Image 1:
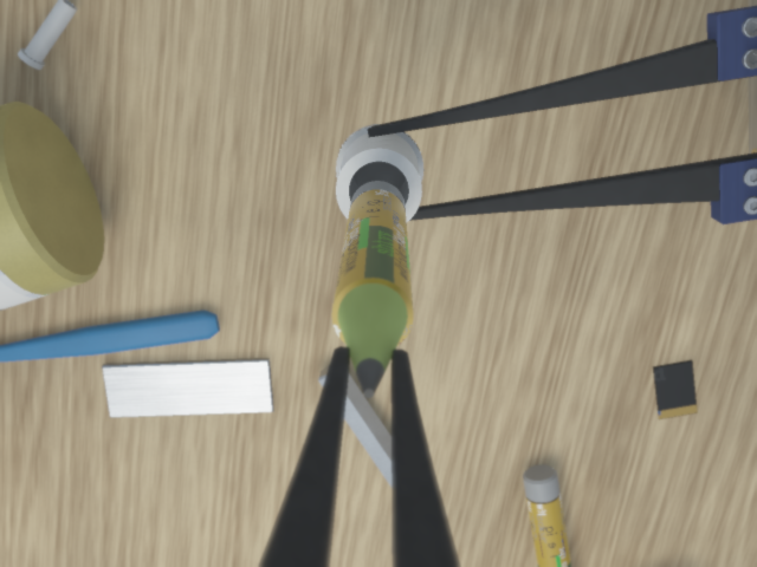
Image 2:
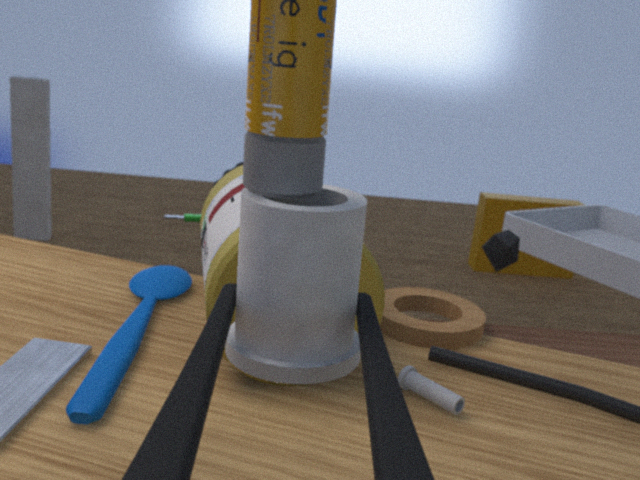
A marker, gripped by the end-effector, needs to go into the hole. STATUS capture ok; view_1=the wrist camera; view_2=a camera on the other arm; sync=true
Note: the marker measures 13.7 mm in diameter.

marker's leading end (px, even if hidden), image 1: x=377, y=206
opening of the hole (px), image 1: x=378, y=191
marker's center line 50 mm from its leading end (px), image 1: x=374, y=270
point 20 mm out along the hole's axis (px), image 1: x=378, y=211
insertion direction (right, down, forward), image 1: [0.01, -0.33, 0.94]
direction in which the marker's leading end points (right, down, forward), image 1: [0.01, -0.33, 0.94]
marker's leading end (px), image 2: x=282, y=190
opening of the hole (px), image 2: x=304, y=195
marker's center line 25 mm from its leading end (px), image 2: x=291, y=39
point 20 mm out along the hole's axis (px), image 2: x=312, y=75
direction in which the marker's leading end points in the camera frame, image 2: [-0.08, 0.96, 0.29]
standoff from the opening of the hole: 0.04 cm
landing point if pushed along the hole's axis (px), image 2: x=282, y=192
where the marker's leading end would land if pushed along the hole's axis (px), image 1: x=377, y=206
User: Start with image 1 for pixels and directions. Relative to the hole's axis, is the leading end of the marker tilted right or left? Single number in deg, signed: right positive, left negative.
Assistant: 0
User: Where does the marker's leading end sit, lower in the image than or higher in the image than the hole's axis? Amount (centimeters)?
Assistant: lower, 0.39 cm
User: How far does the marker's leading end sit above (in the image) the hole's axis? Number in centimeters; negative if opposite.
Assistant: -0.39
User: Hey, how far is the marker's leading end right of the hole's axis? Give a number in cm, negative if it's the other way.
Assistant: -0.03
